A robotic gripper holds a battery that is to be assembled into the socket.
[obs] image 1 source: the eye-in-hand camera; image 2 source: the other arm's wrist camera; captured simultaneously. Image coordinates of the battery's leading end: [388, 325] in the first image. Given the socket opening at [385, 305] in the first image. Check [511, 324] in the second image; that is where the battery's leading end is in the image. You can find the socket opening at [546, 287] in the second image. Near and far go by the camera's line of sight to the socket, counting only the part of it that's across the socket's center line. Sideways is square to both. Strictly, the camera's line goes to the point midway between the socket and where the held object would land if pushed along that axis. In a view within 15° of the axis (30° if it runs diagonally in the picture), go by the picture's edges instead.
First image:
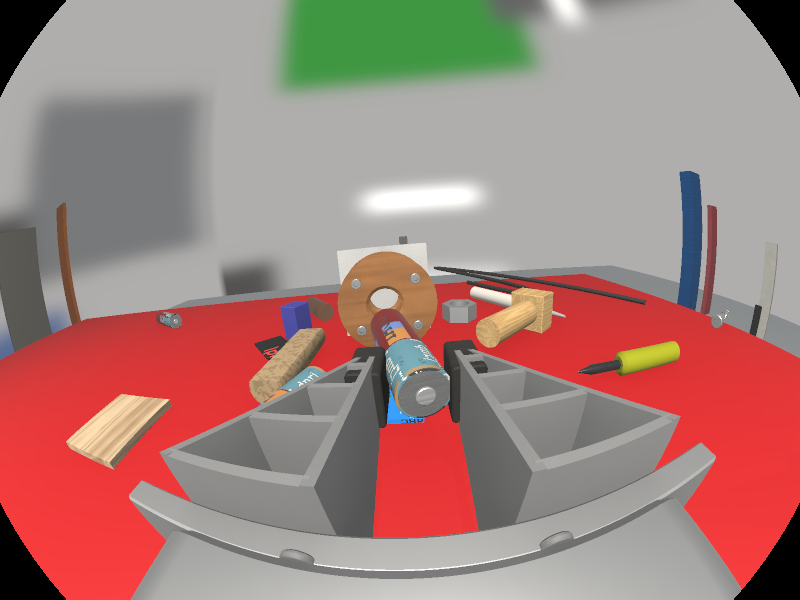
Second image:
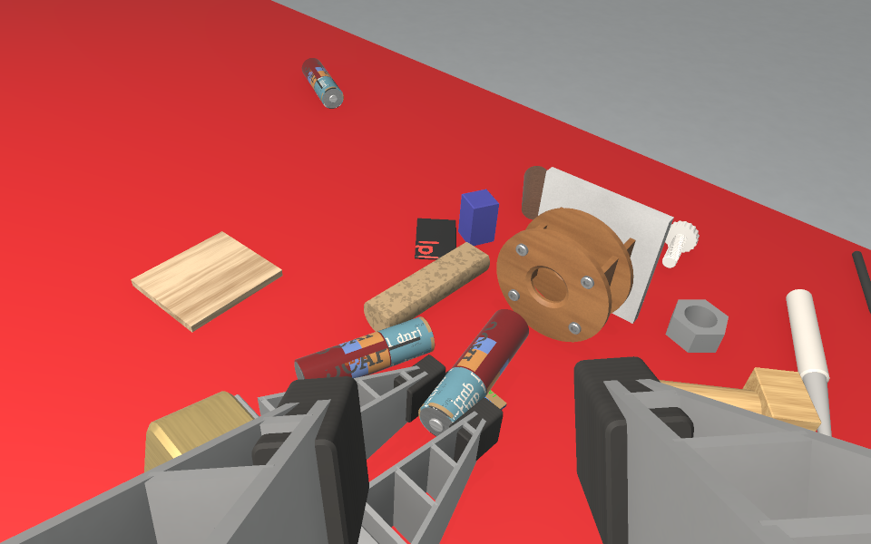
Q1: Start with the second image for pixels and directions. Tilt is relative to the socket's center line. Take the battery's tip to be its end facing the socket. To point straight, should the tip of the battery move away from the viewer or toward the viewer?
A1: toward

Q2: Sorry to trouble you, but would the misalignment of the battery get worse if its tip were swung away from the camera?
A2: Yes
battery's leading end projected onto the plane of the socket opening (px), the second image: [545, 291]
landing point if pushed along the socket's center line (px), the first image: [385, 309]
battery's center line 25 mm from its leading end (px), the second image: [485, 359]
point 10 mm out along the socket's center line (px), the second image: [535, 297]
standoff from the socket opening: 0.0308 m

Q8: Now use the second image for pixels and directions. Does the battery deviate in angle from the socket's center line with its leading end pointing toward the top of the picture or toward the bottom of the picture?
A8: up

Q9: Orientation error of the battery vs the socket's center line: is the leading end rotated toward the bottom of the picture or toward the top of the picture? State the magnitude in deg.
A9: 7° up

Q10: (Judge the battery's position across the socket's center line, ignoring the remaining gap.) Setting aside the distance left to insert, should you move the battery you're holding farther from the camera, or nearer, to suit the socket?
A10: Nearer

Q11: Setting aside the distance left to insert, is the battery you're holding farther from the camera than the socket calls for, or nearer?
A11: Farther
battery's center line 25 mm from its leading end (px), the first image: [398, 344]
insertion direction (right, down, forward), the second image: [0.63, -0.48, 0.62]

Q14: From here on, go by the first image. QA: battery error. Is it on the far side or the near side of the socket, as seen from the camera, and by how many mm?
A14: Far side, 2.6 mm

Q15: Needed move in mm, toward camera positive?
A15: 2.6 mm
